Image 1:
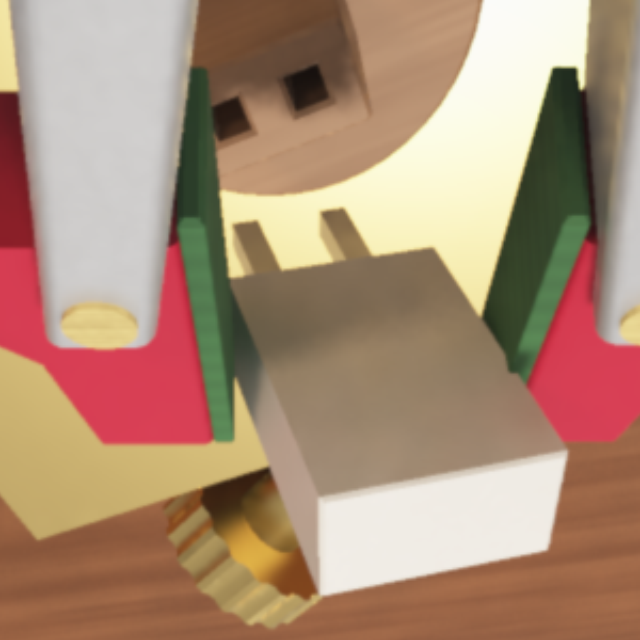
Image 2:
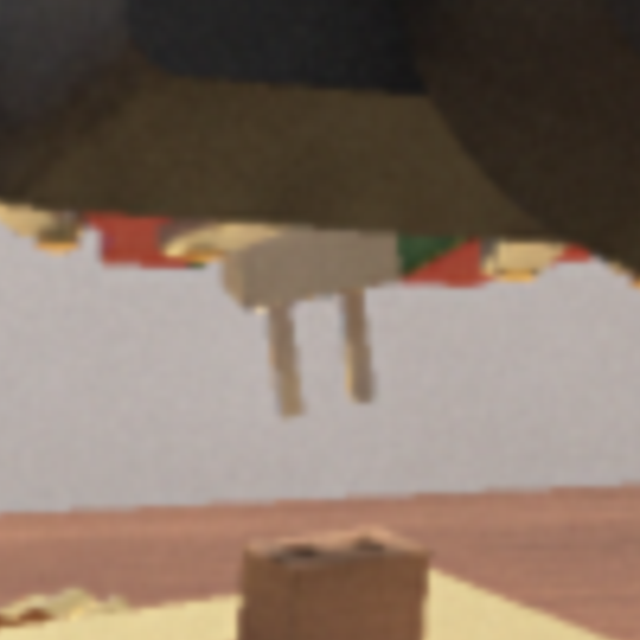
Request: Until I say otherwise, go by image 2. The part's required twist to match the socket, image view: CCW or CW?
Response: CCW

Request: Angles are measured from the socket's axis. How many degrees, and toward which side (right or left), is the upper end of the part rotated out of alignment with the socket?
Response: 9.7° to the left

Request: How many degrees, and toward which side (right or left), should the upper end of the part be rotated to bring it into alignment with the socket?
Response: 9.7° to the right

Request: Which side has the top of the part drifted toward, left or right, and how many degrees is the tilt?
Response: Left, 9.7°

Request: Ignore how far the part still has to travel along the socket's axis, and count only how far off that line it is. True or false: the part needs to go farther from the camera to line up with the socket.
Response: False

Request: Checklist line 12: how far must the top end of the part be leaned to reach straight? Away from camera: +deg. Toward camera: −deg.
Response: 6.9°

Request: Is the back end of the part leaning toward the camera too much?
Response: Yes

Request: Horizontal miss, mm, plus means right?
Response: -2.2 mm

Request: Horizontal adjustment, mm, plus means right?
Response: 2.2 mm
